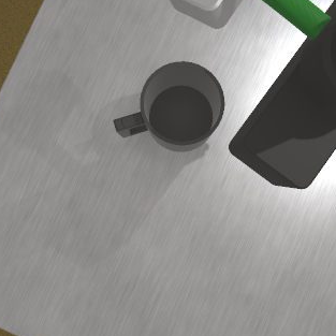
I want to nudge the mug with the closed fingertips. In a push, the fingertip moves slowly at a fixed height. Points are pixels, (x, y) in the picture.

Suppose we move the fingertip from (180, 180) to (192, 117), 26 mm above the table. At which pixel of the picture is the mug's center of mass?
(175, 113)

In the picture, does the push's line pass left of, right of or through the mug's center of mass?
Right of it

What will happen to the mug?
It slides, and turns counterclockwise by about 45° (seen from above).
